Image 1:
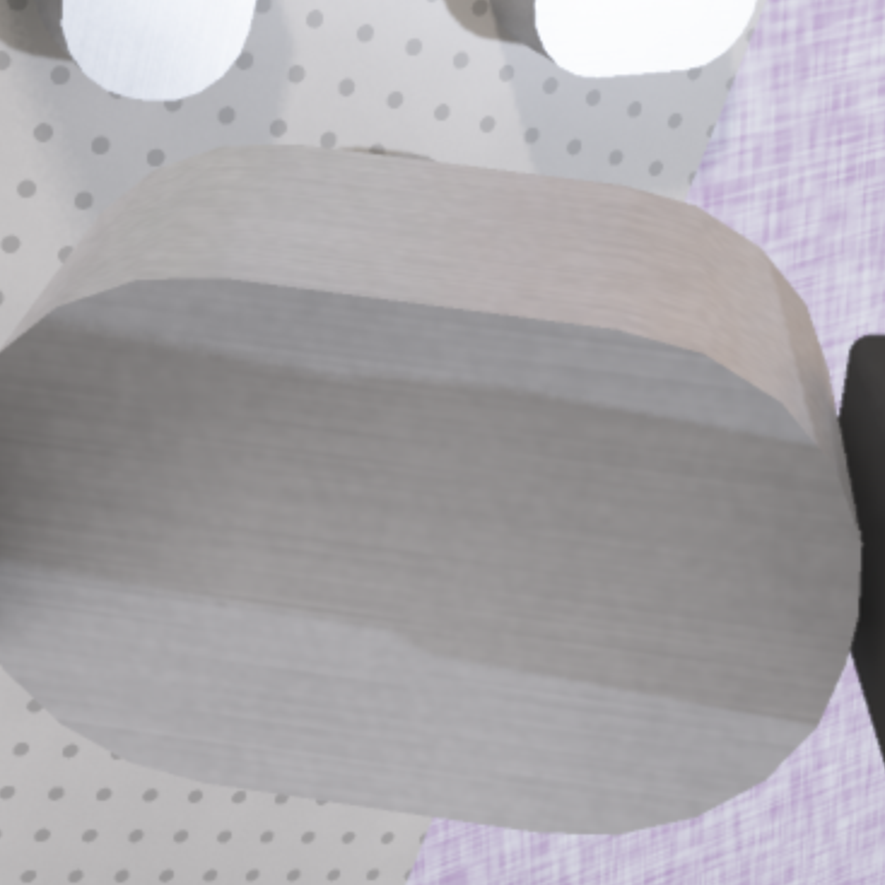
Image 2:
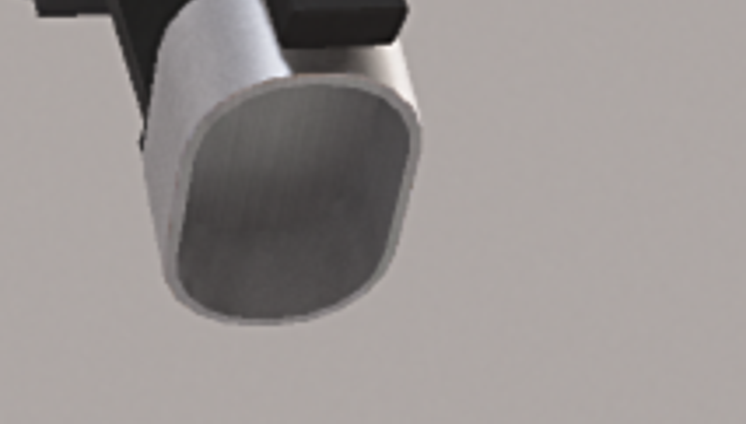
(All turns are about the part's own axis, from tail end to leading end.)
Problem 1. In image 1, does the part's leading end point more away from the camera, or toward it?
away
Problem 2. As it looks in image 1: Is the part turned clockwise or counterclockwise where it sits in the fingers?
clockwise
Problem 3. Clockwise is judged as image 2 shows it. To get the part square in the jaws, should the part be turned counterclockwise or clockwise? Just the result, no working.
clockwise
